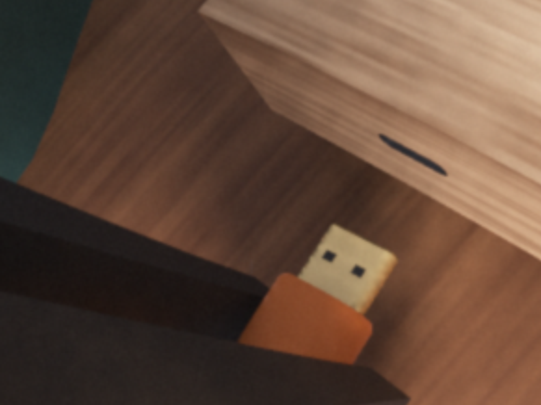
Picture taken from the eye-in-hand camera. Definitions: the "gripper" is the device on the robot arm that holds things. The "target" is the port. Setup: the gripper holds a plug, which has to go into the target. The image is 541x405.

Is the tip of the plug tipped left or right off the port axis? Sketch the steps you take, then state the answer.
Tip at [365, 240]
10 mm back along its center line: [311, 325]
If it were straight, that would be at [306, 321]
The difference has a component of 6.2 px right
At about 10.09 px/mm, that's 6.2 / 10.09 = 0.6 mm
Its tail end leans asin(0.6 / 10) = 3° that way, so its tip points left
Final answer: Left

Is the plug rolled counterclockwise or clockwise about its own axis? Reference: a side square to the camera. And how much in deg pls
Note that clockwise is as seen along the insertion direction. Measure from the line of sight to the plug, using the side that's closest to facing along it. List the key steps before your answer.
Across its tip, its midline runs from [333, 225] to [398, 257]
Square to the camera, that would run from [331, 218] to [399, 262]
So it's rolled about 28° counterclockwise
Final answer: Counterclockwise, 28 degrees

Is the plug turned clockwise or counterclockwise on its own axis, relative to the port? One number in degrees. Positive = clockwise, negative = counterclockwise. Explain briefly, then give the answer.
Across its tip, its midline runs from [333, 225] to [398, 257]
Matched to the port, that would run from [333, 225] to [398, 257]
So it's rolled about 0°
Final answer: 0

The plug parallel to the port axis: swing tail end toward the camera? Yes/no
No

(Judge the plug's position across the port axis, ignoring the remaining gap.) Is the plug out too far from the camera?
Yes

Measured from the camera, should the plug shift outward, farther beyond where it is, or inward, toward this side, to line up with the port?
Inward
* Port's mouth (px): [412, 154]
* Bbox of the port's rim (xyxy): [378, 133, 447, 176]
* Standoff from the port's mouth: 8.7 mm
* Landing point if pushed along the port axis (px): [415, 173]
